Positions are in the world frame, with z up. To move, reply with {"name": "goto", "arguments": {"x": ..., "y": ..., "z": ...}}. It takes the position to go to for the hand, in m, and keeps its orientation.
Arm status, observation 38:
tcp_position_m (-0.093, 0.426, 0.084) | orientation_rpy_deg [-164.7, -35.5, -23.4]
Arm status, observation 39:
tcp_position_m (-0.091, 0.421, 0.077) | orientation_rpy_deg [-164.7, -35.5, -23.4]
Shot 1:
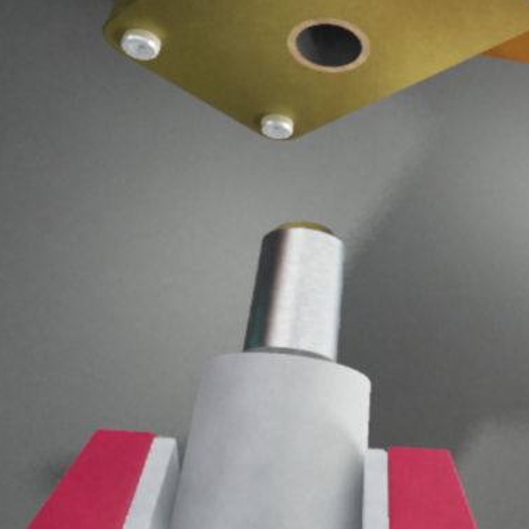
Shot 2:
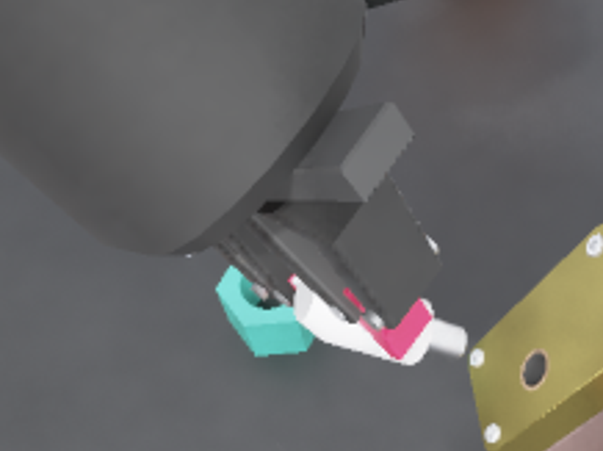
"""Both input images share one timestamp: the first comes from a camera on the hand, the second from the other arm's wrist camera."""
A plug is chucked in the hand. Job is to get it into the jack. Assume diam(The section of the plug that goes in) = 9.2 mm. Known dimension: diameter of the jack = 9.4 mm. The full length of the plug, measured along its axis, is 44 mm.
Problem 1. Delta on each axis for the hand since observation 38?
(0.002, -0.005, -0.007)

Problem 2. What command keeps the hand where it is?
{"name": "goto", "arguments": {"x": -0.091, "y": 0.421, "z": 0.077}}
